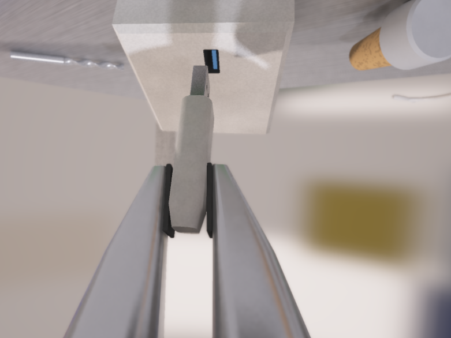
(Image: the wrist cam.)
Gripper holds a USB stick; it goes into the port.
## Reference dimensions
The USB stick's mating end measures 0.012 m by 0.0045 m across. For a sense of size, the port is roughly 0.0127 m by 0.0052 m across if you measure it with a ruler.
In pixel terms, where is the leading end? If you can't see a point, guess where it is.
(202, 76)
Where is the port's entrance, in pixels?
(211, 62)
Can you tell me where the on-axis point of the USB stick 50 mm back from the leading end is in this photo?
(186, 228)
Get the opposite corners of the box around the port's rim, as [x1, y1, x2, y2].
[202, 49, 220, 73]
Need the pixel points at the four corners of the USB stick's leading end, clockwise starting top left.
(193, 64), (207, 64), (210, 87), (197, 87)
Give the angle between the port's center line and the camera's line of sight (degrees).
52°
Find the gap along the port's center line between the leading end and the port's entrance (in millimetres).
9.5 mm
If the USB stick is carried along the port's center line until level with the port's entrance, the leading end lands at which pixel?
(204, 53)
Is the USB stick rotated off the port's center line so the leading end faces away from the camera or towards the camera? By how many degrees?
0°
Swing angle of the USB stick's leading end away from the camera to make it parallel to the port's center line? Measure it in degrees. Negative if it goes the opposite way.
0
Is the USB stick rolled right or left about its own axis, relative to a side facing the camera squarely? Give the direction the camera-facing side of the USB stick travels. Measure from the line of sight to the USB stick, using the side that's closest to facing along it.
Left
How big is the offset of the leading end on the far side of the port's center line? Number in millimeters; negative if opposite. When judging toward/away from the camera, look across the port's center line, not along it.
-4.2
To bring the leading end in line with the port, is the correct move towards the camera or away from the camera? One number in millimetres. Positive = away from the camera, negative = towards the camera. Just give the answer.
4.2
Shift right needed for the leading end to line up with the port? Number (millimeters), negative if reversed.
2.8
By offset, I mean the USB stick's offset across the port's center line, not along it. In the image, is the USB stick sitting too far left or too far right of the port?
Left
